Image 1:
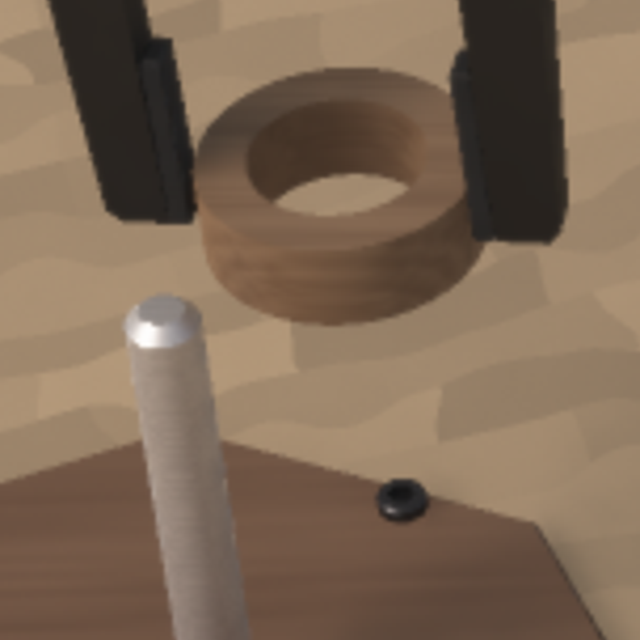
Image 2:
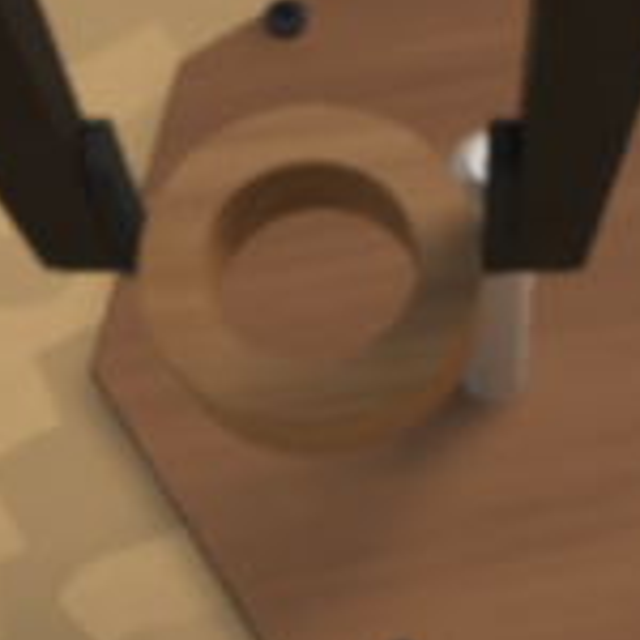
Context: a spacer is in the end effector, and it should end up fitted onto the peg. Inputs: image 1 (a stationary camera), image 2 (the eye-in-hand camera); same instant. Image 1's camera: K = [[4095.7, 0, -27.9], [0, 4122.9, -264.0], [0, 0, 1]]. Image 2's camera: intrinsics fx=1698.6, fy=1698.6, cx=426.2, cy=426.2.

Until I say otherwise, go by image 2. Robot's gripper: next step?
Move the spacer 17.9 mm right and 12.8 mm to the far side. Then guide it straight on.
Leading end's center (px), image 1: (346, 232)
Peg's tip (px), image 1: (161, 310)
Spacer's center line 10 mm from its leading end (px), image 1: (336, 157)
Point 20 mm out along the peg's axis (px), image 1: (136, 159)
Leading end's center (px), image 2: (320, 302)
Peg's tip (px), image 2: (495, 160)
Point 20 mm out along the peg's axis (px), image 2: (495, 52)
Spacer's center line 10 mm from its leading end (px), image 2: (309, 259)
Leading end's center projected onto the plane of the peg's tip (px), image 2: (320, 303)
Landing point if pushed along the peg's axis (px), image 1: (346, 233)
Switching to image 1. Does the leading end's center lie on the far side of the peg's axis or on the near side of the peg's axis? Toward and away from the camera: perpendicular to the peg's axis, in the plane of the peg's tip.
Far side
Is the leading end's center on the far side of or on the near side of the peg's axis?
Far side
